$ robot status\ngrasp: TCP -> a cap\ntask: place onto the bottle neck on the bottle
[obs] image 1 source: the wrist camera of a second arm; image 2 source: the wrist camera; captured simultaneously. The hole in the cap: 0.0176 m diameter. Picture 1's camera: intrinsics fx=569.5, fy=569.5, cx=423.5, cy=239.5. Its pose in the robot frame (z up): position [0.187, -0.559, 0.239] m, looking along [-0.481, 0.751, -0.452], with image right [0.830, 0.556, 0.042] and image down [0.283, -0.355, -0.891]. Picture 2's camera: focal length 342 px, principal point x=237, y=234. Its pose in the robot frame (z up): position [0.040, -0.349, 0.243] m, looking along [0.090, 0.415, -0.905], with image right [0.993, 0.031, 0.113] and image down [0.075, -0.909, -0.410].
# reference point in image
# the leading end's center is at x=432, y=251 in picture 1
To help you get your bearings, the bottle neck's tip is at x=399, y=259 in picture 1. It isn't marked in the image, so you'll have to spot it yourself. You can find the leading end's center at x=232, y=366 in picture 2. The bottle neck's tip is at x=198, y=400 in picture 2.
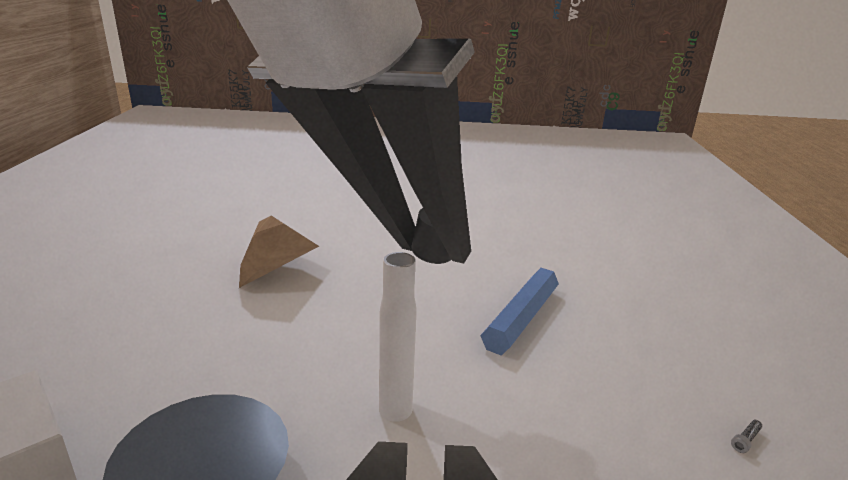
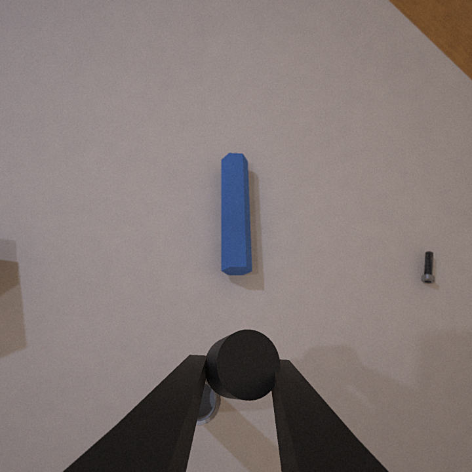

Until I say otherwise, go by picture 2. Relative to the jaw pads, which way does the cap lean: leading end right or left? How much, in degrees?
left, 17°
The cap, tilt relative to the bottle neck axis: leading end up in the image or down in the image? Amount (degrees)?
up, 1°
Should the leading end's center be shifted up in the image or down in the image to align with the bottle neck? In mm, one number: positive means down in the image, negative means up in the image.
11.8
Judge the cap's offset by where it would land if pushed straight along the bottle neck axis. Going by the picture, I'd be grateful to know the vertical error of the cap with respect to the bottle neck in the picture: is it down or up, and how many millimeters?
Up, 11.8 mm
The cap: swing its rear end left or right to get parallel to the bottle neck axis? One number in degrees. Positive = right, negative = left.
-10
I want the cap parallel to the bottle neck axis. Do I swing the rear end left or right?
left
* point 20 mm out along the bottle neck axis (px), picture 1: x=400, y=223
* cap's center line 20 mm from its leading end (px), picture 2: x=248, y=363
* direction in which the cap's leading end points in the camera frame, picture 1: [-0.18, 0.83, 0.53]
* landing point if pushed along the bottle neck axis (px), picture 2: x=231, y=367
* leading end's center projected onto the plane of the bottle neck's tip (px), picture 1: x=432, y=257
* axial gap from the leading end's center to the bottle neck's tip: 3.3 mm
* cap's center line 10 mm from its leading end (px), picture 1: x=436, y=235
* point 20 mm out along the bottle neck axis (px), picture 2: x=199, y=402
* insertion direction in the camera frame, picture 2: [-0.11, 0.41, 0.91]
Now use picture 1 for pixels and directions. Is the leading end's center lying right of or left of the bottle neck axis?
right
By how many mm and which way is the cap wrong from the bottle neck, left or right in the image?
16.5 mm right
